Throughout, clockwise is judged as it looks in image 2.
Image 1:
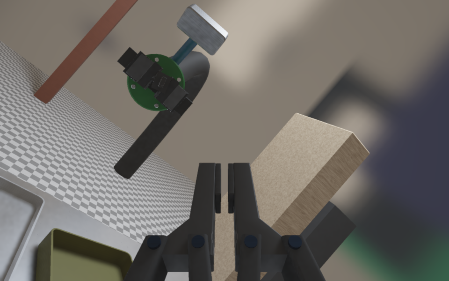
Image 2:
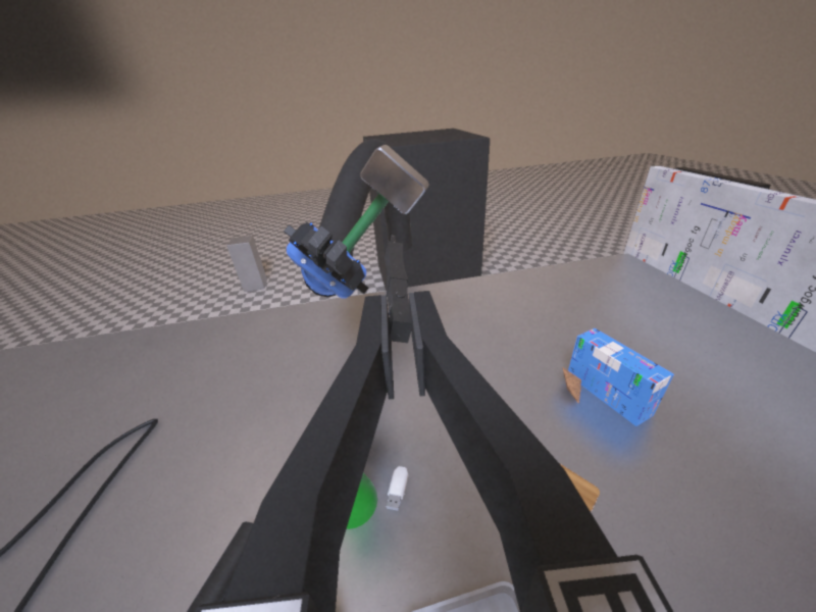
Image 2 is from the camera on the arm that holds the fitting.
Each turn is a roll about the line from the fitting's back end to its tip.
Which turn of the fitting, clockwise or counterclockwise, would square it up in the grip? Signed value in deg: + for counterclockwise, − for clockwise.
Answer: 16

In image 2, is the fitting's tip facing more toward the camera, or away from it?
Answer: Away

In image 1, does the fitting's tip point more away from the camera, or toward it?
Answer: Toward
